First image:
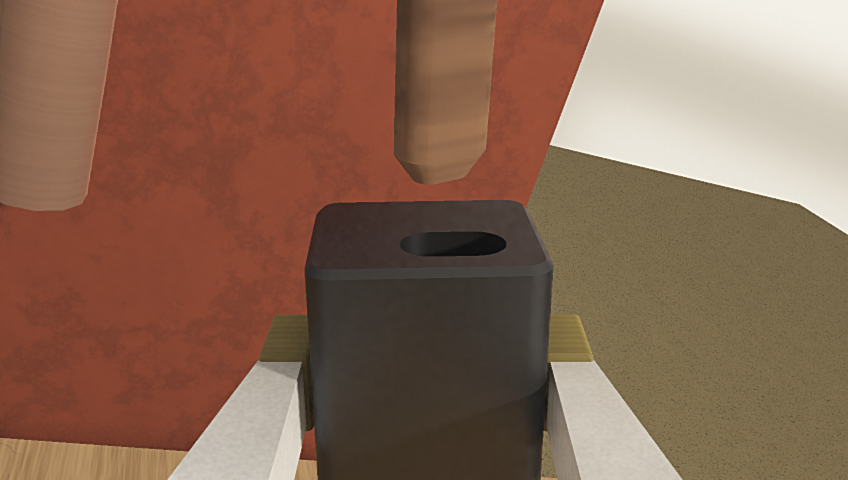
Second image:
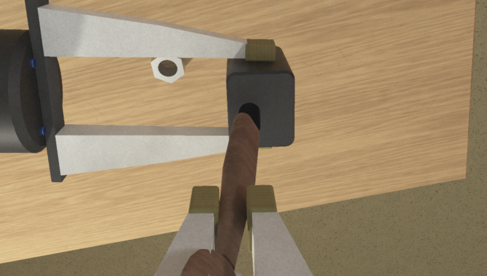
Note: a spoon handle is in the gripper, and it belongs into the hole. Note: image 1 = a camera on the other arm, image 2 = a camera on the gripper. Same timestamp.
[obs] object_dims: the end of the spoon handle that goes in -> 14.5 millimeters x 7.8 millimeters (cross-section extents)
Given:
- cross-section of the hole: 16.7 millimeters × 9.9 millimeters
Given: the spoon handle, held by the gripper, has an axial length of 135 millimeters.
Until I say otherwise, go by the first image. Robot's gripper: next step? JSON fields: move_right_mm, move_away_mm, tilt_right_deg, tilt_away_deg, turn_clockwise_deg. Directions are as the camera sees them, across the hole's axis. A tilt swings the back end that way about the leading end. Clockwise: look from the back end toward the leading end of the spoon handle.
{"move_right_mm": 2.2, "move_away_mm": 1.5, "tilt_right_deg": -3, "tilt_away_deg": 5, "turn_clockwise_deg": 30}

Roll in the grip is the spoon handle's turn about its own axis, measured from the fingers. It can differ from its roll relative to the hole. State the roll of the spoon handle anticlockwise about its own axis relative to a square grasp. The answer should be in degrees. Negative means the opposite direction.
32
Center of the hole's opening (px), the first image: [453, 243]
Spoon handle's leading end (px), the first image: [439, 175]
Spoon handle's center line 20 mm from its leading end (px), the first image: [445, 40]
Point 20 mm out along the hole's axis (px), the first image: [454, 116]
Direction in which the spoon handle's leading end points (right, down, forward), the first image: [-0.04, 0.89, 0.46]
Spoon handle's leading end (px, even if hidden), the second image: [247, 123]
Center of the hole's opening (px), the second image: [249, 119]
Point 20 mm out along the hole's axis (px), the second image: [251, 135]
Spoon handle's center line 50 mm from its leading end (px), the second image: [238, 179]
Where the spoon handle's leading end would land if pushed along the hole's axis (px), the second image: [246, 115]
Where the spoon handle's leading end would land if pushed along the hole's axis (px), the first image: [438, 247]
